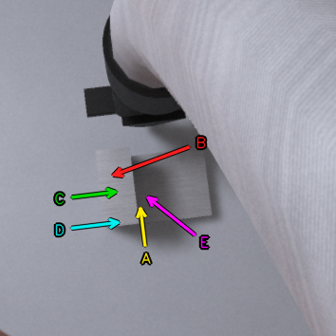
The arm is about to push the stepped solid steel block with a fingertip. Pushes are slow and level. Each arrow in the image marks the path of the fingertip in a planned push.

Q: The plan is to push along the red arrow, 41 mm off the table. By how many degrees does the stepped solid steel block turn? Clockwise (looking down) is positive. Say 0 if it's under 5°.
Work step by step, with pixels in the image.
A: The push goes from [188, 147] to [114, 174].
In the image, it goes mostly left.
The center of mass is at [137, 188].
The push's line passes above the center of mass.
Pushing left, above the center of mass, turns it counterclockwise.
Answer: -22
